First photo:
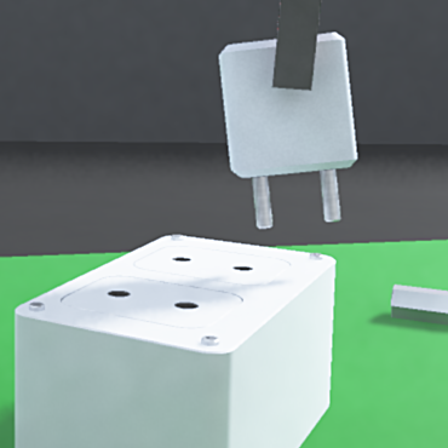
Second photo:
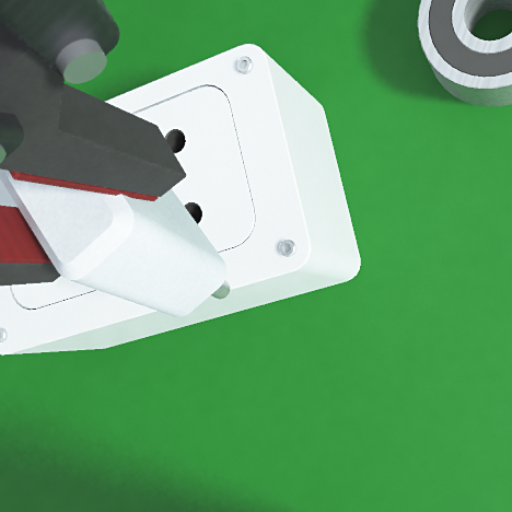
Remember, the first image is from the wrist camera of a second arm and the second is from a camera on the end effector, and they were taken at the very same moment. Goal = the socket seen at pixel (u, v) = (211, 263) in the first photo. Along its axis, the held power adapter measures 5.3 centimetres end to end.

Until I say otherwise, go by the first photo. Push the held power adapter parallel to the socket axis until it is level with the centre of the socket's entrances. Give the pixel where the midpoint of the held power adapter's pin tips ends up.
(297, 270)
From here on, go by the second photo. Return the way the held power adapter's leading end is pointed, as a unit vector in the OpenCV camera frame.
[0.32, 0.17, 0.93]
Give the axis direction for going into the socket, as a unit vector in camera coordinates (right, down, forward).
[0.34, 0.00, 0.94]
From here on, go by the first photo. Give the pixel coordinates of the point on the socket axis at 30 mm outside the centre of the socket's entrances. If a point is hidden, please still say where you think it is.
(214, 163)
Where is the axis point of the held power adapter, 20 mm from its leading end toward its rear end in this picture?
(291, 154)
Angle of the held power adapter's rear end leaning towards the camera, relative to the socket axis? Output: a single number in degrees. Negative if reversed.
-5
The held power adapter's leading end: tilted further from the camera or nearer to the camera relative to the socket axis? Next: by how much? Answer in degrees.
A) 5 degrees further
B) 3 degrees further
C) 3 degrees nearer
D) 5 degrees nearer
D
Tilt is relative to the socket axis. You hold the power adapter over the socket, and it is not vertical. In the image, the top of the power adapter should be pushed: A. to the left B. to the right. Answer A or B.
B
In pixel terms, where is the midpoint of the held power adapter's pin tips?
(298, 224)
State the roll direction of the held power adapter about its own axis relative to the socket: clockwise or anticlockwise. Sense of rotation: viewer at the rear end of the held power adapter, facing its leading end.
anticlockwise
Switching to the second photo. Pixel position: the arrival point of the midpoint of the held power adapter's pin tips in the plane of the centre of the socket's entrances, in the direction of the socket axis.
(225, 262)
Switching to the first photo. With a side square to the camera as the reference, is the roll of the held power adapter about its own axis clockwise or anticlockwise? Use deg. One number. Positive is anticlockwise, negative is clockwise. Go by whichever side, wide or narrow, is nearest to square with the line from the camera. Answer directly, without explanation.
+9
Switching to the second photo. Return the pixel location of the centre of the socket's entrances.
(182, 177)
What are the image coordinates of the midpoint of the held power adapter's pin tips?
(199, 258)
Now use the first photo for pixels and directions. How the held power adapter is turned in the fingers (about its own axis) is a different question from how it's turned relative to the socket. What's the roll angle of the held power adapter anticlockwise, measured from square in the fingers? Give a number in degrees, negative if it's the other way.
+9
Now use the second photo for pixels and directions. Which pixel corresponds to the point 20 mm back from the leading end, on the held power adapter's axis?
(153, 233)
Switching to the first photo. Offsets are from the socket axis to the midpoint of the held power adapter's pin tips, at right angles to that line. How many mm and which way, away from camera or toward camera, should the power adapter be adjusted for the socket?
1.6 mm away from the camera.
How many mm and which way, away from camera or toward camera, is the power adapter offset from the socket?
1.6 mm toward the camera.
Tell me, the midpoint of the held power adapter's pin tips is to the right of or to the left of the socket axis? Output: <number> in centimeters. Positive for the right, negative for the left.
+2.42
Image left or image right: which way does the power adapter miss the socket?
Image right
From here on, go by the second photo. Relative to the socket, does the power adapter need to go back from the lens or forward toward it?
Back from the lens, 17.4 mm.
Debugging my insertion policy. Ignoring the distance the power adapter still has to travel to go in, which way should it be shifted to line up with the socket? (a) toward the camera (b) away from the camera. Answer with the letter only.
b
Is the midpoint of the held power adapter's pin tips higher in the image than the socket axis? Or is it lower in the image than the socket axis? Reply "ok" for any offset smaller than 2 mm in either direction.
lower
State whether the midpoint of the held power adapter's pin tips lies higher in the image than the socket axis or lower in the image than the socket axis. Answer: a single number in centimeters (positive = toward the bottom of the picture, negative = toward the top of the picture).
+1.70
